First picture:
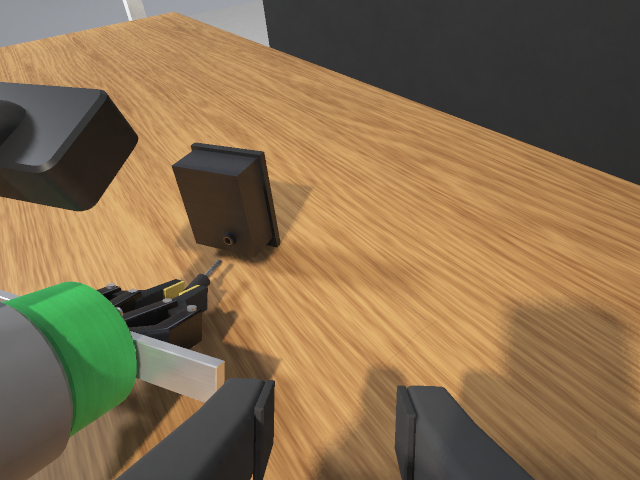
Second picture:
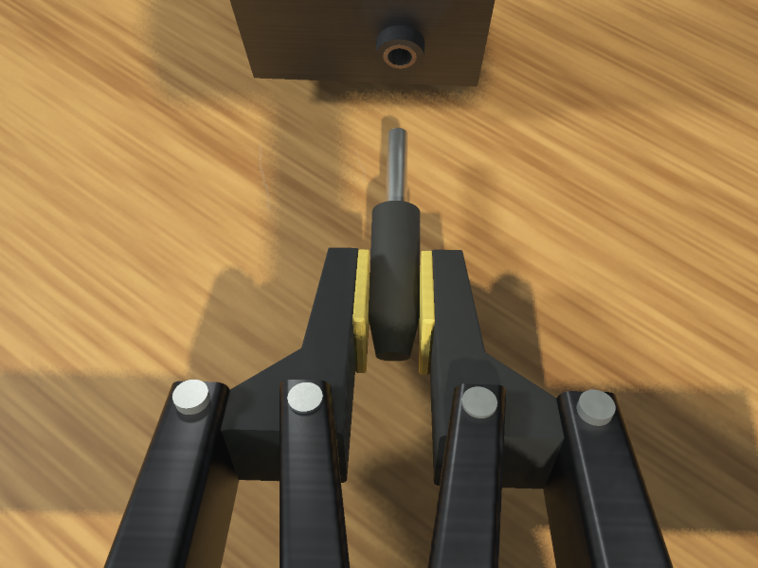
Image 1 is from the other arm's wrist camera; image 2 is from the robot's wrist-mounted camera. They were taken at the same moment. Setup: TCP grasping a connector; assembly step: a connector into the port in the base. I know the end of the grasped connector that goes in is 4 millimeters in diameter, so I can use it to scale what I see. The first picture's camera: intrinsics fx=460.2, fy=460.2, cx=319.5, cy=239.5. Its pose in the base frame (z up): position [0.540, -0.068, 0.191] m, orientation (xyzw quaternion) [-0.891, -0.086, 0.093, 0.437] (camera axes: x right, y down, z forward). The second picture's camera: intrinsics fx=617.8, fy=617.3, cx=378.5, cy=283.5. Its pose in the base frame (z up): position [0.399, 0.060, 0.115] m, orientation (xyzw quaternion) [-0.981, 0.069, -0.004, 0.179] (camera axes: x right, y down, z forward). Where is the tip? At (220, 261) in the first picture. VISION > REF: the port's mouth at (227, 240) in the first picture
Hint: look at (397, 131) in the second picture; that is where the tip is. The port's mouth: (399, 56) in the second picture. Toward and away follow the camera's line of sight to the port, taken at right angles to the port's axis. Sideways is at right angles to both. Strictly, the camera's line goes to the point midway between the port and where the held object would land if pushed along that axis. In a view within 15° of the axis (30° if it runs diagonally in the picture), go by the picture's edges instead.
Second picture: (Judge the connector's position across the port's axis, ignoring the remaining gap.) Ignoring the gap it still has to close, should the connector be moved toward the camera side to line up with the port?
Yes

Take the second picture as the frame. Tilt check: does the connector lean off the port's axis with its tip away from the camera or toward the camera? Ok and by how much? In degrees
1° away

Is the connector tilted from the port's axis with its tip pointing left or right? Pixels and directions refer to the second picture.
left

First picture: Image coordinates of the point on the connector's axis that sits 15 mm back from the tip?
(206, 276)

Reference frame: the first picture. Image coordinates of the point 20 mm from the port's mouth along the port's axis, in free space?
(209, 260)

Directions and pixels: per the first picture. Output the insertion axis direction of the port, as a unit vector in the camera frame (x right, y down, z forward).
[0.42, -0.58, 0.70]

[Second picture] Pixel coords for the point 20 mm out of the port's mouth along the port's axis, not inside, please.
(394, 146)

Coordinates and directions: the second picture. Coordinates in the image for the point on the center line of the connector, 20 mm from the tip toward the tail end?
(395, 222)

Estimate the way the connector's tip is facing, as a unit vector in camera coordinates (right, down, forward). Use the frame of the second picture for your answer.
[0.03, -0.93, 0.37]

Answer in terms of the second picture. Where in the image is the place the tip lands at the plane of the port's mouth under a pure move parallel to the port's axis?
(400, 84)

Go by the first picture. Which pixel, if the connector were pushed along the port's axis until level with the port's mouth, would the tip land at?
(230, 250)

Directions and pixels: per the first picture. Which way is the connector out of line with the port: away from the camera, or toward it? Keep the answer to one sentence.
It is out of line away from the camera.
